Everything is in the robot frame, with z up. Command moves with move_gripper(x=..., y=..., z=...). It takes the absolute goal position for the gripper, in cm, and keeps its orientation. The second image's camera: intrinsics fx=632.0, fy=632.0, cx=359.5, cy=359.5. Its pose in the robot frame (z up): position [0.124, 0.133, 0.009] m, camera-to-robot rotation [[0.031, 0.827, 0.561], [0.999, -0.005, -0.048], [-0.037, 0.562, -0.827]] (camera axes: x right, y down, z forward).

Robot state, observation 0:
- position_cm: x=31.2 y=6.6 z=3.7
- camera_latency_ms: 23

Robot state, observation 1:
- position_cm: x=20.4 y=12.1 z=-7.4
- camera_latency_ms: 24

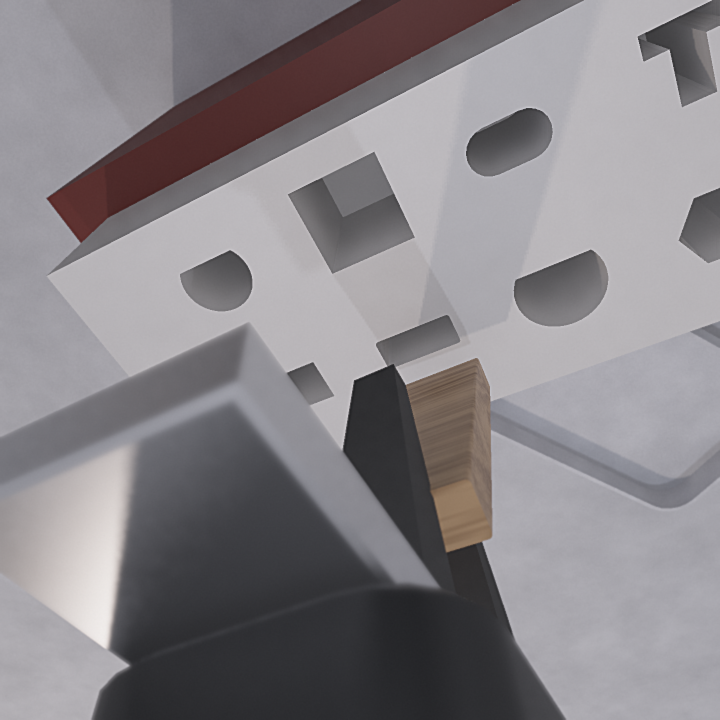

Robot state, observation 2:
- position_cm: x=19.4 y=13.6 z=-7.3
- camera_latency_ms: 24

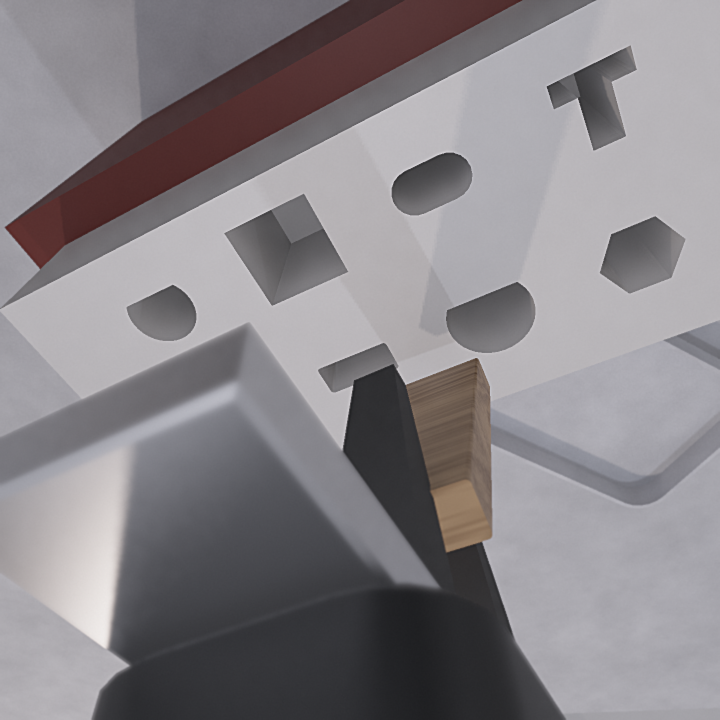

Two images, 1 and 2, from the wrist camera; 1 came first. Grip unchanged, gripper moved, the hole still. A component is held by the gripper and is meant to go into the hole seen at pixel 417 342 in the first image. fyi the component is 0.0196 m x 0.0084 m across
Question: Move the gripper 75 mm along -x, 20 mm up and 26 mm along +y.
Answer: move_gripper(x=11.9, y=16.2, z=-5.3)
